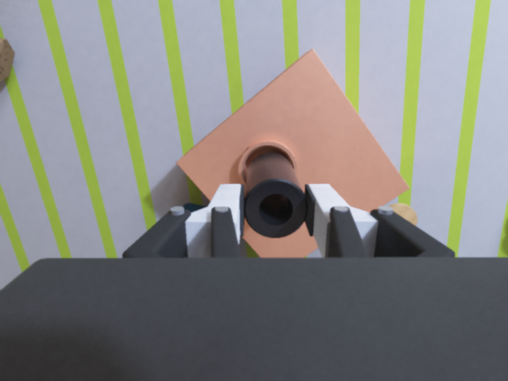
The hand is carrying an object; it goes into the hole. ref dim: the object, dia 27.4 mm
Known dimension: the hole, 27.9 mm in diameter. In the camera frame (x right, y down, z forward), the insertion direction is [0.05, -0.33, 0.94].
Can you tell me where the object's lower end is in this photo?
[270, 176]
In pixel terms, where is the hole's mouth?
[267, 171]
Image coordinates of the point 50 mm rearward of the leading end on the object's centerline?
[275, 208]
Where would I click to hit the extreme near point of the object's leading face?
[270, 152]
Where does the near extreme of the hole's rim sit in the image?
[268, 147]
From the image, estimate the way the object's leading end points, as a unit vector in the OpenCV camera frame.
[0.00, -0.32, 0.95]
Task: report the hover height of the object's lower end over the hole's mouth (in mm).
2.9 mm
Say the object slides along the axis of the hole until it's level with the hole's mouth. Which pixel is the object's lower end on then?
[270, 174]
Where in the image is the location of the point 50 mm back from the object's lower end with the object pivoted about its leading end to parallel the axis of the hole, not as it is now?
[270, 209]
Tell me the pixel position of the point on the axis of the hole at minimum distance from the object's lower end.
[267, 172]
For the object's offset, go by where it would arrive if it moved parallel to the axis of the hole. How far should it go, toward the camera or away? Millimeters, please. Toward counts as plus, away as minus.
+2.3 mm
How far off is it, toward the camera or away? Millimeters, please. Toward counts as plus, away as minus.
-2.3 mm
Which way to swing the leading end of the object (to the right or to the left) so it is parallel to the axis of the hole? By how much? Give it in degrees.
right, 2.6°
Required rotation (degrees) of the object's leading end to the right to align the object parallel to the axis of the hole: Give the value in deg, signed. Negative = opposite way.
+2.6
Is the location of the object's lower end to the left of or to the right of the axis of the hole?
right
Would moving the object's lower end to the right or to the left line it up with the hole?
left
